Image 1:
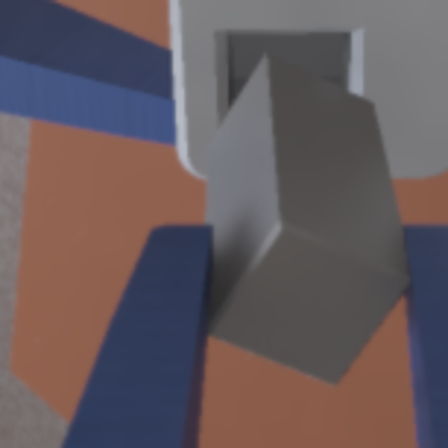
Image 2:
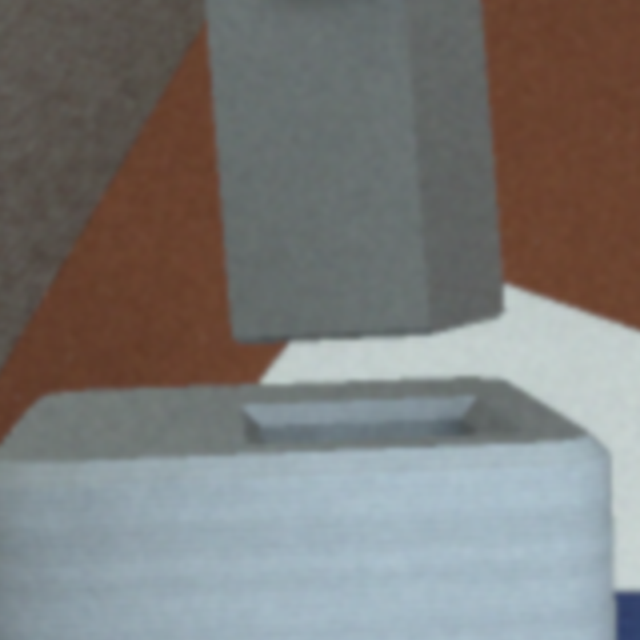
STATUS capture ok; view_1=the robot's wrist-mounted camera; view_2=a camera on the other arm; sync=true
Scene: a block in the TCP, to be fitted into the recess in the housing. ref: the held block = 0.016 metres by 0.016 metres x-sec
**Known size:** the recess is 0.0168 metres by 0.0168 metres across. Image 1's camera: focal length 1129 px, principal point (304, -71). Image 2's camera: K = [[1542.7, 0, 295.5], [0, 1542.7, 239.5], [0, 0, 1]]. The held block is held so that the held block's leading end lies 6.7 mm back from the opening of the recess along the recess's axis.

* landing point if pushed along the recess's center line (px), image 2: (375, 418)
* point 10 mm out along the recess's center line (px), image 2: (367, 289)
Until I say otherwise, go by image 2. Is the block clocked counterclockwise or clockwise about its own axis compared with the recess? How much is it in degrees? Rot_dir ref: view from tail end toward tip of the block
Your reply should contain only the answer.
30° clockwise
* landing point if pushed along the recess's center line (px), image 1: (288, 94)
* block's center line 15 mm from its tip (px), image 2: (358, 138)
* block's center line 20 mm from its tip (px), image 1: (299, 215)
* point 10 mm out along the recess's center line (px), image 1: (291, 135)
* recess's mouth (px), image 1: (289, 92)
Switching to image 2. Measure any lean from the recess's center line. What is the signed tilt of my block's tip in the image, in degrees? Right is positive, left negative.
3°
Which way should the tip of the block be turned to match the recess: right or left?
Left
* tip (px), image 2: (373, 331)
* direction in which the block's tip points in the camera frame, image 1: [-0.07, -0.38, 0.92]
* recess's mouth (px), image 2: (371, 417)
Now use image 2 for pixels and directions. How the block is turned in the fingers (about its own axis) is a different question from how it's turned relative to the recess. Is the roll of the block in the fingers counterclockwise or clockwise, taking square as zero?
clockwise
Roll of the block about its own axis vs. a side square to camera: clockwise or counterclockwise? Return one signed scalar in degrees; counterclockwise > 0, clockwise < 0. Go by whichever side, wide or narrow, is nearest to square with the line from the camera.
-24
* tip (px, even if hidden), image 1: (289, 122)
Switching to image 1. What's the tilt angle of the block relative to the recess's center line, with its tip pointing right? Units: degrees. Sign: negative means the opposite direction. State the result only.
-2
